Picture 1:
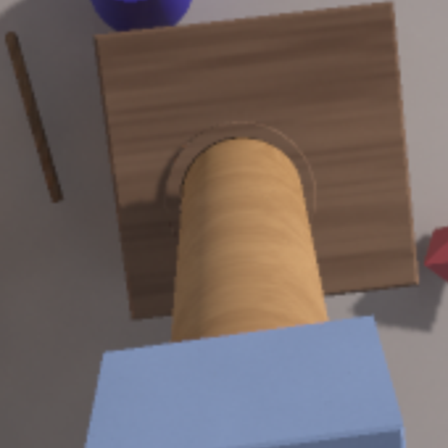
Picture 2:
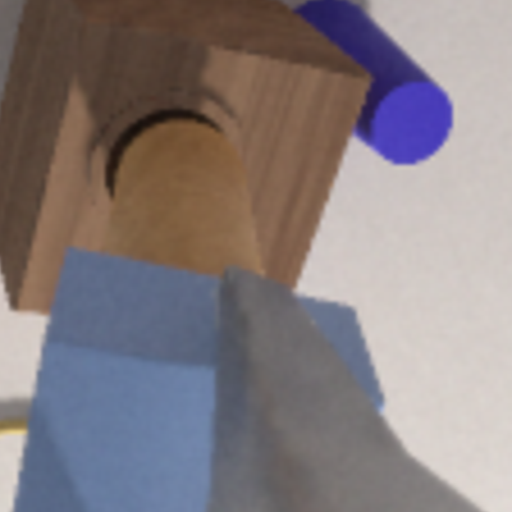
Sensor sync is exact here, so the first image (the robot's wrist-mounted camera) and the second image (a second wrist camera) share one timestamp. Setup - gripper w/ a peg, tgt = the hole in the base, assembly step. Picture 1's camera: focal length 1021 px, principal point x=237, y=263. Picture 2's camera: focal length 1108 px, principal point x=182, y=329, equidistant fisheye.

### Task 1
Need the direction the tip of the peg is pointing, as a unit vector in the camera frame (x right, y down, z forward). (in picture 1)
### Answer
[-0.02, -0.44, 0.90]
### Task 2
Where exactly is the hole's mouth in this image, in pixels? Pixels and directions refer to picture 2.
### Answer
x=169, y=169
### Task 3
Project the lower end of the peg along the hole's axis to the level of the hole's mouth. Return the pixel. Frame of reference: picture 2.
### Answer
x=174, y=171
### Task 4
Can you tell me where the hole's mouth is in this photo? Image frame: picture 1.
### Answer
x=240, y=198
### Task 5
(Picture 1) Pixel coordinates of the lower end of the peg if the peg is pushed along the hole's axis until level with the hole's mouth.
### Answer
x=241, y=193
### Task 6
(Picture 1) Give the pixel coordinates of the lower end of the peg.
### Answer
x=242, y=195
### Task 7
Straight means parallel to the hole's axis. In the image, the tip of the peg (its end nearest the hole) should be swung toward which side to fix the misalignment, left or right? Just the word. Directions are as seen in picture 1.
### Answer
left
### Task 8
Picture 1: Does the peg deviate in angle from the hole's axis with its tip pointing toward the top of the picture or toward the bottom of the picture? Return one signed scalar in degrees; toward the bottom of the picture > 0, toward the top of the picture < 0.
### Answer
-17
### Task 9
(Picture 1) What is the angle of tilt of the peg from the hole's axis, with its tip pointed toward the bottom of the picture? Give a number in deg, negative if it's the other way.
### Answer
-17
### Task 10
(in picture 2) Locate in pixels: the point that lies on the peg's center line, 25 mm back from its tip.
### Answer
x=181, y=218
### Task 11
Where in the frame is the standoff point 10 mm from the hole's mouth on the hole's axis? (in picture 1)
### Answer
x=242, y=201
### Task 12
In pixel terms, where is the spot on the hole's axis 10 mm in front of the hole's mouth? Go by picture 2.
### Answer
x=180, y=187
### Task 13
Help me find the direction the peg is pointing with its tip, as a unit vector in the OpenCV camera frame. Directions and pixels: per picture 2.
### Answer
[0.00, -0.43, 0.90]
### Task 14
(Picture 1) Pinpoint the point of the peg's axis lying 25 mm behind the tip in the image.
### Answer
x=244, y=236
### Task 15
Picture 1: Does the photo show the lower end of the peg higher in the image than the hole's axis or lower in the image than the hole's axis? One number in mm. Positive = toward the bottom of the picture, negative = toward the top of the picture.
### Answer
-1.3
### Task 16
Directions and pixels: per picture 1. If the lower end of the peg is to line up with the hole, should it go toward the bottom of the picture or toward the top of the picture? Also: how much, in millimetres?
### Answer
1.3 mm down
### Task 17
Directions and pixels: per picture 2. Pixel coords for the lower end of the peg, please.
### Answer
x=181, y=182
